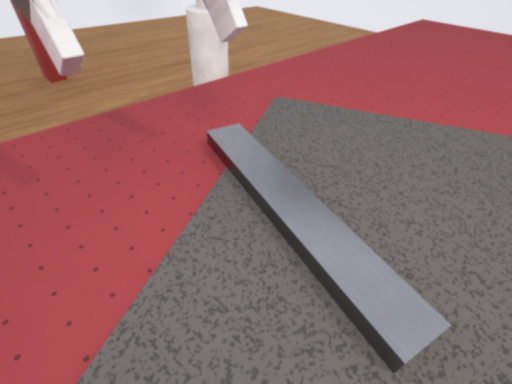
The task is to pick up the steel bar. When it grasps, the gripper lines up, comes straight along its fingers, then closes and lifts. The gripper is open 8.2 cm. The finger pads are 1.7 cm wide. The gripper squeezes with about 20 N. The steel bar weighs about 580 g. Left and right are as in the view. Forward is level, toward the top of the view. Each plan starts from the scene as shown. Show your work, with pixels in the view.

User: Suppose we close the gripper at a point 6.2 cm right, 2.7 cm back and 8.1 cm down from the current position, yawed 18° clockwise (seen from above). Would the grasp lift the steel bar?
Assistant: Open fingertips: (216, 223) and (329, 185)
Their height above the table: 1.0 cm
Way in: clear.
The fingers overlap it by 0.9 cm from their tips.
Width at the pads: 3.0 cm
Once gripped, the pads press on it head-on.
Weight: about 580 g
Center of mass: (288, 204)
The pads can hold that.
Answer: Yes.

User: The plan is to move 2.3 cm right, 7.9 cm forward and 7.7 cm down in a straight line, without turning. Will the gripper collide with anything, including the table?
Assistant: Path of the gripper's tip: (167, 47) to (228, 116)
Height above the table: 9.1 cm to 1.4 cm
Nothing is in the way.
Answer: No

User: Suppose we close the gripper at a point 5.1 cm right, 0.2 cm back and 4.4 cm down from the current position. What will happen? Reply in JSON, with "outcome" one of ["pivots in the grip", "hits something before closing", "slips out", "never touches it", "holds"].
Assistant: Open fingertips: (208, 155) and (303, 110)
Their height above the table: 4.7 cm
Way in: clear.
Between the pads: nothing. They close 3.7 cm short of it.
Answer: {"outcome": "never touches it"}
